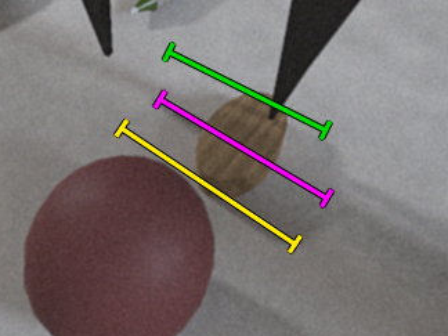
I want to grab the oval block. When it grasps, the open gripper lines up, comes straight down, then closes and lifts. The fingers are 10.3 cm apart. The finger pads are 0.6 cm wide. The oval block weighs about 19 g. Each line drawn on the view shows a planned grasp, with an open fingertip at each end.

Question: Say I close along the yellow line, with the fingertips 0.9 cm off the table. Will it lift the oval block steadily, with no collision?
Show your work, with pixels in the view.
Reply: Open fingertips: (121, 128) and (295, 244)
Way in: clear.
The fingers overlap it by 0.7 cm from their tips.
They only catch its edge, so the first finger pushes it aside.
Answer: No
